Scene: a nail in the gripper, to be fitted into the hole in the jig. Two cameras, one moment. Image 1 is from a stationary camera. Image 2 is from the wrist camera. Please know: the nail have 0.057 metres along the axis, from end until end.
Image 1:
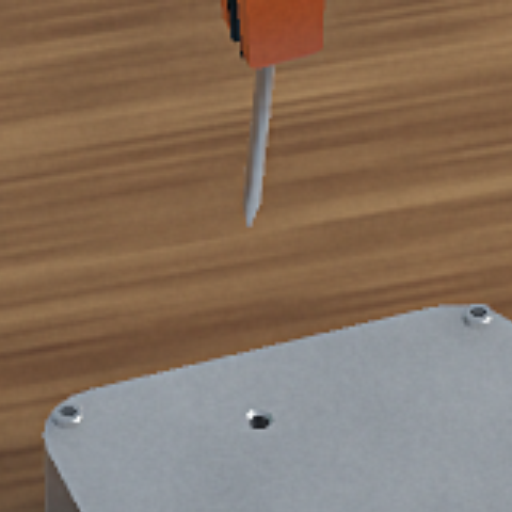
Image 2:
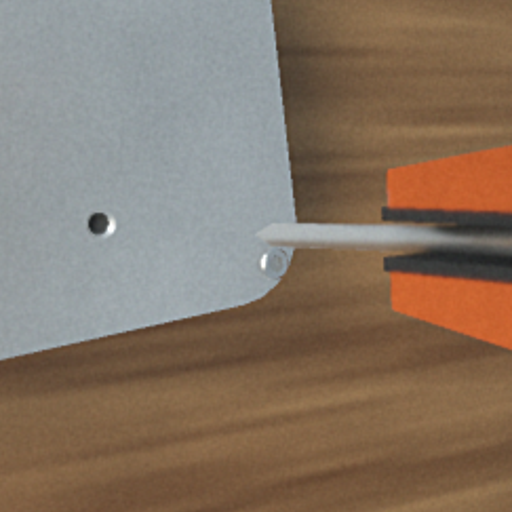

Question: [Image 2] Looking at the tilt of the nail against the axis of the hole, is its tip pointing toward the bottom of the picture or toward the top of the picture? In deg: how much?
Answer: down, 2°

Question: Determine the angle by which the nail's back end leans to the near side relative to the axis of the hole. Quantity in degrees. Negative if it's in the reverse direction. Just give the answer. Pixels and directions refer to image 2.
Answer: 2

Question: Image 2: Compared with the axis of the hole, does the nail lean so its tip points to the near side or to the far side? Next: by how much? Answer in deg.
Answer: far side, 2°

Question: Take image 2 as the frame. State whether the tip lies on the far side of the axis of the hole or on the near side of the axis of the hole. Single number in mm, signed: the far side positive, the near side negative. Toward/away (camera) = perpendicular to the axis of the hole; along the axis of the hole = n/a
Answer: 3

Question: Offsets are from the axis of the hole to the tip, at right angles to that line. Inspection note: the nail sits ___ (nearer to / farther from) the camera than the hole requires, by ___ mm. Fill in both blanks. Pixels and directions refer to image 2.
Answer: Farther from, 3 mm

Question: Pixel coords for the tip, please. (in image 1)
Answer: (248, 225)

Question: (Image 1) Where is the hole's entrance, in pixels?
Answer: (258, 419)

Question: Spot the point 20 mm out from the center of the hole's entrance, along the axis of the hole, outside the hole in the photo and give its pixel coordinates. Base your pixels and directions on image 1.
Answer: (264, 317)

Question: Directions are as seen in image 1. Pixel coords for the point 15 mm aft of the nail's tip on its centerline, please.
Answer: (257, 140)

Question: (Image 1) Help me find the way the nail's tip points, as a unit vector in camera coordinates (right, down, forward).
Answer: [-0.02, 0.65, 0.76]

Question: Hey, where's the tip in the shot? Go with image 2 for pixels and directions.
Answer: (257, 234)

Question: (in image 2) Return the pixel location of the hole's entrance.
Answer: (100, 223)

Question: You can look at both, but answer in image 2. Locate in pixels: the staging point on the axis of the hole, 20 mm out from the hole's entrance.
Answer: (163, 230)

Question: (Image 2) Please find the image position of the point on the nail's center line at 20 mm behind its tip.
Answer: (354, 237)

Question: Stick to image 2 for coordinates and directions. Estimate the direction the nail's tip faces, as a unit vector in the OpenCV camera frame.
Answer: [-0.46, 0.07, 0.88]

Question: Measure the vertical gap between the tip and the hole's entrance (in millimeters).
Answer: 38 mm

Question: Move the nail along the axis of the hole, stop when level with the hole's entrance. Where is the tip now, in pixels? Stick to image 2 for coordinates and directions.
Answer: (122, 220)

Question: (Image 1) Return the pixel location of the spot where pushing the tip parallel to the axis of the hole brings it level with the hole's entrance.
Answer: (238, 424)

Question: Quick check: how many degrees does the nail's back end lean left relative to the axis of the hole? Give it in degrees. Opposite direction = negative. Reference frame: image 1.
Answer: -3

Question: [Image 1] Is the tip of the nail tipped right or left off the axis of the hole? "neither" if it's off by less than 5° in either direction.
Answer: neither

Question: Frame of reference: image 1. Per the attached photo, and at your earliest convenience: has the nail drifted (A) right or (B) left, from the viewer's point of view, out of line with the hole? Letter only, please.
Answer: B
